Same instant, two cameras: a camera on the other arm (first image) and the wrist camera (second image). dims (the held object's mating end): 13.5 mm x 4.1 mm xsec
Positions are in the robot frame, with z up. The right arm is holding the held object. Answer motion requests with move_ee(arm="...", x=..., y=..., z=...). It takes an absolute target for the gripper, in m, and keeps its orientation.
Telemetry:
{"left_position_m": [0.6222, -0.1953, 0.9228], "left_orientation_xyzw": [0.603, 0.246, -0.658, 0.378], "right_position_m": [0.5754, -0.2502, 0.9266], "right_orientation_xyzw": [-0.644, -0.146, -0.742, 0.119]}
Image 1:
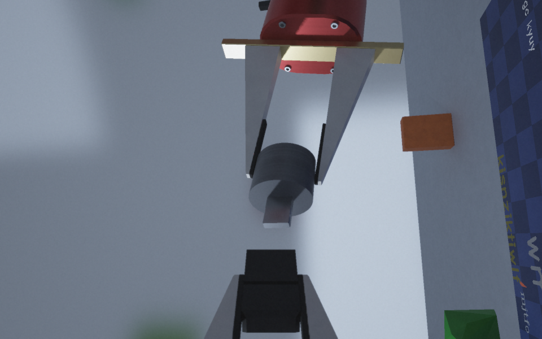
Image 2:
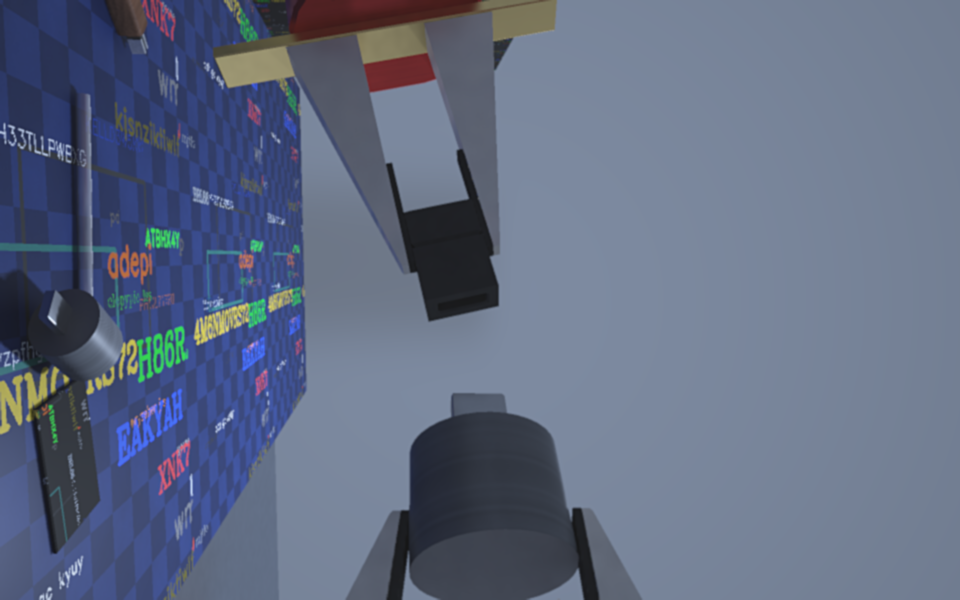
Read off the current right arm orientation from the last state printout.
[-0.644, -0.146, -0.742, 0.119]

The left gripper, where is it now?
[0.6222, -0.1953, 0.9228]
